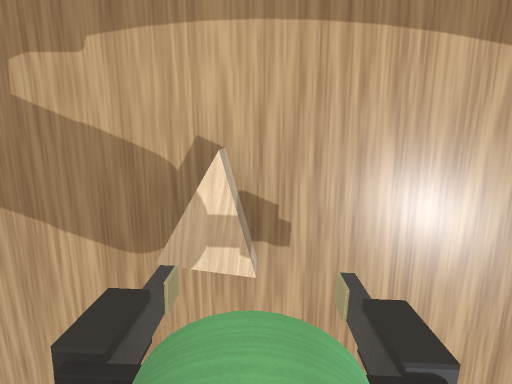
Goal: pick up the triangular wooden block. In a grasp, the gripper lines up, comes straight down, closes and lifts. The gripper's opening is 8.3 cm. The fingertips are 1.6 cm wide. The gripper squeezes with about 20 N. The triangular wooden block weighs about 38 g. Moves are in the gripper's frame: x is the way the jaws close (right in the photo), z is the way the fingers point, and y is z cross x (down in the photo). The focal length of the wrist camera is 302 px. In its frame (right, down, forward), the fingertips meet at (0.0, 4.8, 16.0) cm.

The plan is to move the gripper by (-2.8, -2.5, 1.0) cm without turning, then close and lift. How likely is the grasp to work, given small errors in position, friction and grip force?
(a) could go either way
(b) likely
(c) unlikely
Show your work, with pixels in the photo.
Open fingertips: (131, 226) and (282, 232)
Their height above the table: 3.8 cm
Way in: clear.
Between the pads: nothing. They close 1.0 cm short of it.
Answer: c

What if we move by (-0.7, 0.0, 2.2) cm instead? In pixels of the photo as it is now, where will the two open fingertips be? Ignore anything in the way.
(177, 262) and (315, 267)

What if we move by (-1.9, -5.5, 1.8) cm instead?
(150, 171) and (300, 176)

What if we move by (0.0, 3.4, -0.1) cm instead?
(178, 338) and (330, 344)

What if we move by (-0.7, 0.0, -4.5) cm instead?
(128, 335) and (343, 345)

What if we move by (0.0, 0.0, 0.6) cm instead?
(181, 274) and (332, 280)

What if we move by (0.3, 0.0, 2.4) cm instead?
(194, 261) and (330, 266)

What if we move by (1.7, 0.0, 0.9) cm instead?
(213, 273) and (362, 279)

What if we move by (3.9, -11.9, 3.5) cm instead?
(259, 58) and (407, 62)
